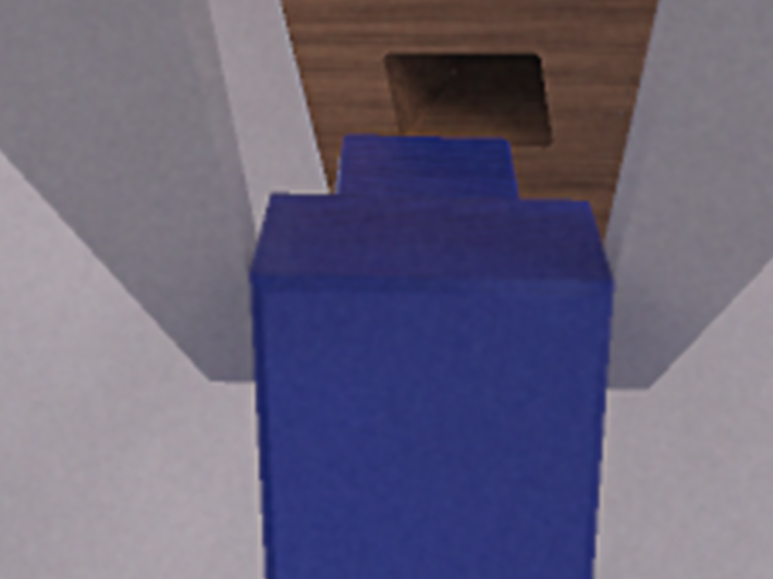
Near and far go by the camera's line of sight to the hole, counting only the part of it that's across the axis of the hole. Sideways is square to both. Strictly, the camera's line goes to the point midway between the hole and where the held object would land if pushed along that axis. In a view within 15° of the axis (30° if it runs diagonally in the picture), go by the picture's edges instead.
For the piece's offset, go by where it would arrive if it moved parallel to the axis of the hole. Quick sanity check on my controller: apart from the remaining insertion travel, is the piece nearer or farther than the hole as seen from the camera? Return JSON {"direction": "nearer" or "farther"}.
{"direction": "farther"}

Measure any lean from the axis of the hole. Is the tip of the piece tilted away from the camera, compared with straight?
Yes

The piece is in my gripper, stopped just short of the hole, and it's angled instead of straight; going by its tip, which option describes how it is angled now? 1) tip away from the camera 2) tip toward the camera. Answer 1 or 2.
1

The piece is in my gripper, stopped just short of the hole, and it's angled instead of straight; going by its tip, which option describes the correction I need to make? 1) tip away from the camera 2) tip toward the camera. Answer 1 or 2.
2

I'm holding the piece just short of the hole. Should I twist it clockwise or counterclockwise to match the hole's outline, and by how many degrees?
Counterclockwise, 9 degrees.

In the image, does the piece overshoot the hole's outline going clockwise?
Yes.

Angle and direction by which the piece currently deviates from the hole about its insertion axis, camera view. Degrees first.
9° clockwise

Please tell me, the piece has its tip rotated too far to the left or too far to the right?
Too far to the left.

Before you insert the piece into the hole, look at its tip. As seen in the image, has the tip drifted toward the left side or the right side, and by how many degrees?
The left side, 8 degrees
